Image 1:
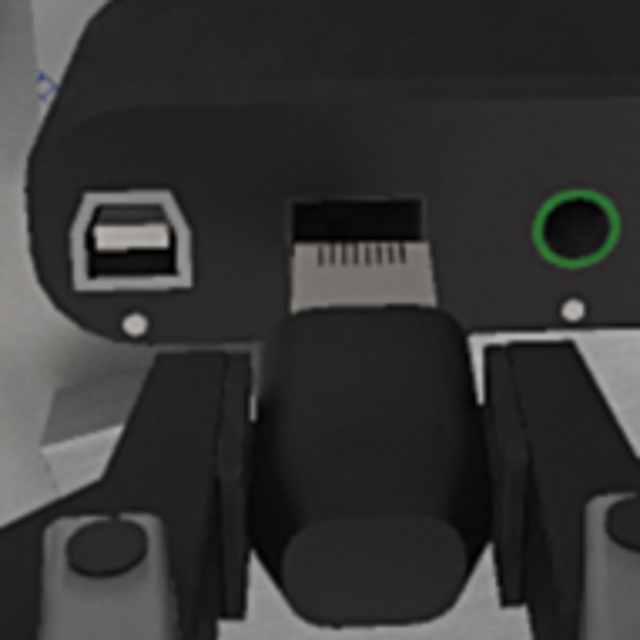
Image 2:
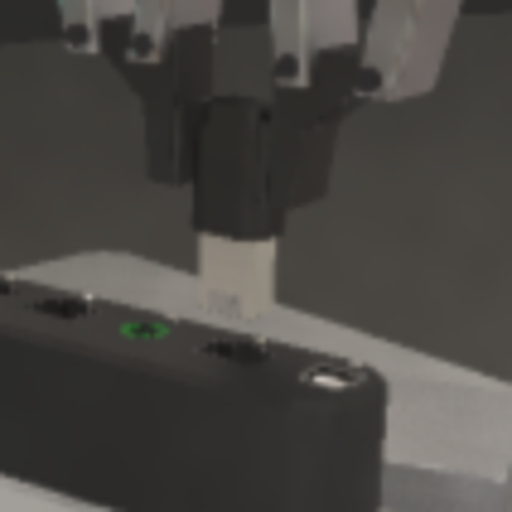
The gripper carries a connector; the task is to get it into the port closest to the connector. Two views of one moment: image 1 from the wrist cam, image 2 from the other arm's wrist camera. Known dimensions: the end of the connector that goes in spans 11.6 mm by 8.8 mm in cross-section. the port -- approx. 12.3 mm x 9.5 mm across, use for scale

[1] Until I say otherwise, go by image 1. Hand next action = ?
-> It's lined up and straight, so push it straight in.
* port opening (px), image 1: (356, 234)
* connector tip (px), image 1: (361, 276)
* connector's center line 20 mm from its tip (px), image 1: (367, 405)
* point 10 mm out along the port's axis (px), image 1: (359, 287)
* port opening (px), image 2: (234, 352)
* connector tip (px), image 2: (234, 310)
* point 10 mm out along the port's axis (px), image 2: (236, 301)
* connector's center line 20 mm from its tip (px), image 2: (239, 204)
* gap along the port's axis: 8.2 mm
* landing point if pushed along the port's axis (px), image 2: (233, 352)
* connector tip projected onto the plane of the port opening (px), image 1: (358, 232)
